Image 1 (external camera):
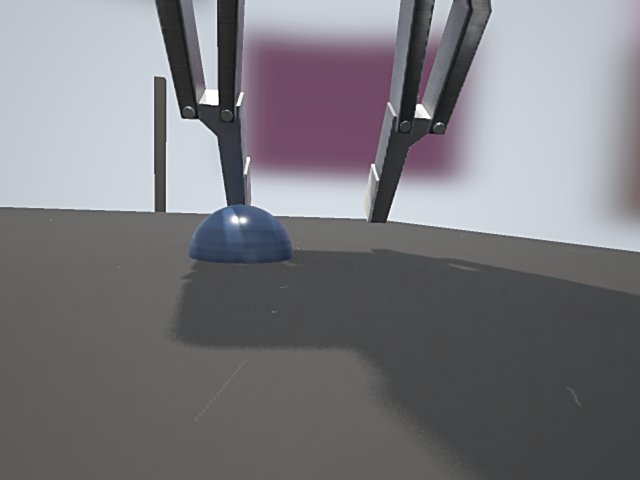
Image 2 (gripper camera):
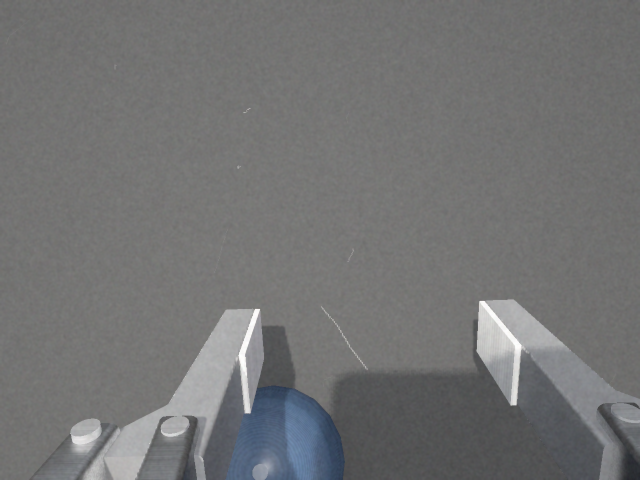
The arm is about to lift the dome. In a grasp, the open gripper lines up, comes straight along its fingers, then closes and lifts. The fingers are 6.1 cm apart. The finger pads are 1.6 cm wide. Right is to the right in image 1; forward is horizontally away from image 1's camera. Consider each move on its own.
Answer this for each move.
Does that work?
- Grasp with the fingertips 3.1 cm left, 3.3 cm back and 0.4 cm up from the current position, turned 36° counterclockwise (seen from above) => No
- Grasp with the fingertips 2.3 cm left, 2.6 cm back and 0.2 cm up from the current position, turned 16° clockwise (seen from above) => No
